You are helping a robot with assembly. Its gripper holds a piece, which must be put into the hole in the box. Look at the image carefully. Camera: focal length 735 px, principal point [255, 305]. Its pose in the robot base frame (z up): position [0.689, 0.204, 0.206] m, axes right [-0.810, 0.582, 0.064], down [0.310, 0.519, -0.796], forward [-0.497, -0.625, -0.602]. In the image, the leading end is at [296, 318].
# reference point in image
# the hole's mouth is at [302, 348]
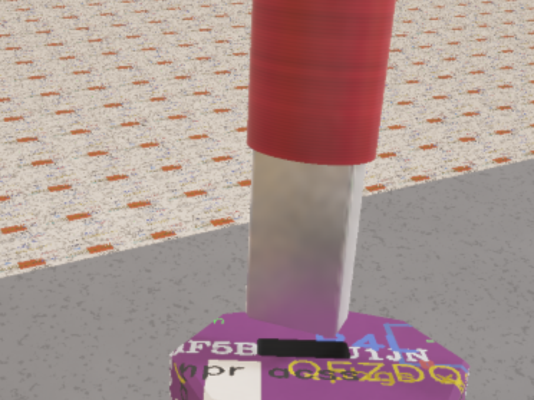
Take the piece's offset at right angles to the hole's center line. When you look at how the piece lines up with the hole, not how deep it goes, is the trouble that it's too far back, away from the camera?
No
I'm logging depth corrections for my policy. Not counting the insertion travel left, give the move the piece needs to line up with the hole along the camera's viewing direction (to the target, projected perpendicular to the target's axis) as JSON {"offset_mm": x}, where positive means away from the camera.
{"offset_mm": 3.2}
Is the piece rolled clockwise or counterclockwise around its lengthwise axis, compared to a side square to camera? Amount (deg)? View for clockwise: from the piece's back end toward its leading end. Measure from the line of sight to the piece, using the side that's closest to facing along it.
clockwise, 17 degrees
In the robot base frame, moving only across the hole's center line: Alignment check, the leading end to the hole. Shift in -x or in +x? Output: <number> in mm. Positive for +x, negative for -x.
-2.9
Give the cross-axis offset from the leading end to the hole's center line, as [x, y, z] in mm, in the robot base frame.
[-2.9, -1.6, -0.8]
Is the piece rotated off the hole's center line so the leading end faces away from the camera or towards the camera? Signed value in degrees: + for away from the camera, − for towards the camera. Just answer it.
+8
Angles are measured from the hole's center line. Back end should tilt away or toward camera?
away
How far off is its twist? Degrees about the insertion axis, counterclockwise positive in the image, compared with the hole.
-22
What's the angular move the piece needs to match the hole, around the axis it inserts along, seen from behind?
22 degrees counterclockwise
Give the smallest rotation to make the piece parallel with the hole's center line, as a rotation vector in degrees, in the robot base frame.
[7, -5, 0]
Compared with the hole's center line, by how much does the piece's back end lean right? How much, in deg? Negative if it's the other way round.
+1
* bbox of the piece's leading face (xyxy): [245, 299, 345, 338]
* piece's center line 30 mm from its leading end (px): [316, 70]
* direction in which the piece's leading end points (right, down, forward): [-0.04, 0.87, 0.48]
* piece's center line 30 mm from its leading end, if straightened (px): [311, 65]
